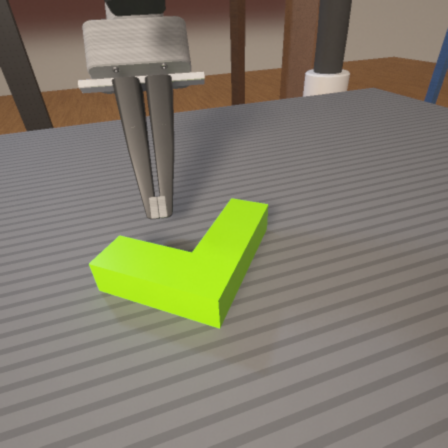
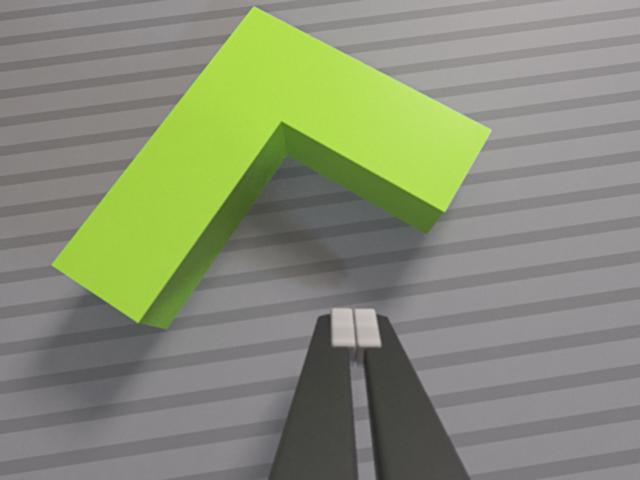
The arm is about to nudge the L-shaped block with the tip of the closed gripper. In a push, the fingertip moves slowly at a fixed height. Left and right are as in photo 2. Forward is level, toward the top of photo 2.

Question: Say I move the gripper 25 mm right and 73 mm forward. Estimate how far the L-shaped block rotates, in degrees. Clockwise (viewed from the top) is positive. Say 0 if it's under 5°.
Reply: -39

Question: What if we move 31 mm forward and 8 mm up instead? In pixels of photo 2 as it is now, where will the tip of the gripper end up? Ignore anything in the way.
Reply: [352, 199]

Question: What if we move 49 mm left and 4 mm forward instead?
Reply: [171, 303]

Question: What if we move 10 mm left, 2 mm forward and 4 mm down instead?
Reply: [313, 314]

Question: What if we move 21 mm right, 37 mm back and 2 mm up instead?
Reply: [444, 472]

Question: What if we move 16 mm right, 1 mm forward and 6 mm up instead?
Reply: [417, 312]
